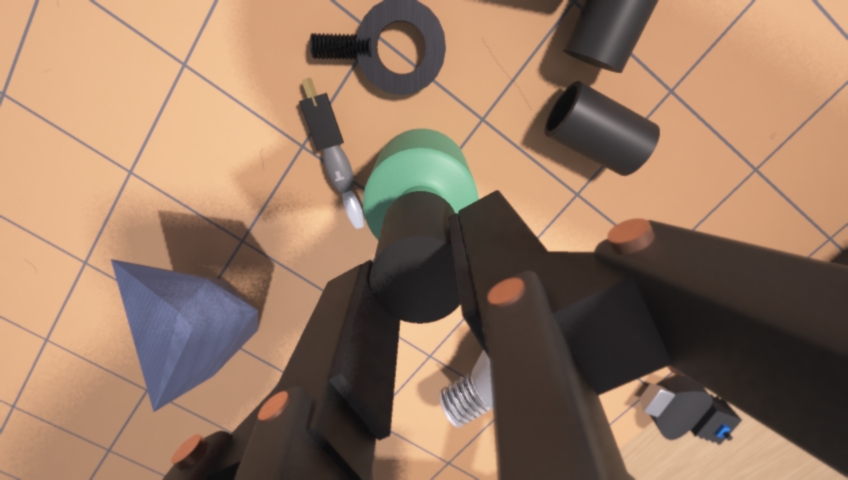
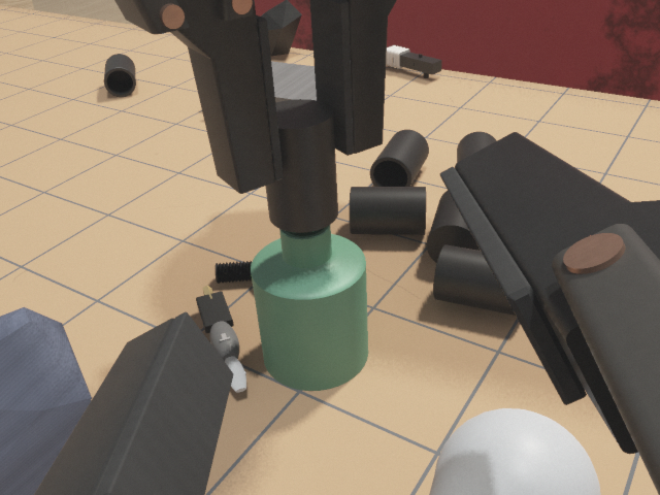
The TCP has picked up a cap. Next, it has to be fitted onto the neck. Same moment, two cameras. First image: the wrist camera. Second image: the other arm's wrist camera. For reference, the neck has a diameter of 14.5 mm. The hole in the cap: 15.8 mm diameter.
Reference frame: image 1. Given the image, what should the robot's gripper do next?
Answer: It's lined up and straight, so guide it straight on.
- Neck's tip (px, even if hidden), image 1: [420, 222]
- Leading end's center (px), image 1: [420, 226]
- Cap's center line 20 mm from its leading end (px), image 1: [419, 259]
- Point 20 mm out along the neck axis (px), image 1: [420, 253]
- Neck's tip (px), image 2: [304, 224]
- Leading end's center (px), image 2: [303, 214]
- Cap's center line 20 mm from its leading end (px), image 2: [298, 149]
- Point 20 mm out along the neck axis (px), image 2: [299, 160]
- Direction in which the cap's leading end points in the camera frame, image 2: [0.05, 0.83, 0.56]
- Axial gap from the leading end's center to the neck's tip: 3.3 mm
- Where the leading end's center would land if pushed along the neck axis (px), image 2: [304, 224]
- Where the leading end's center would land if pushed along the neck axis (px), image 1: [420, 222]

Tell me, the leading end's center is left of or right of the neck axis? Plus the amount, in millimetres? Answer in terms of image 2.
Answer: 0.0 mm
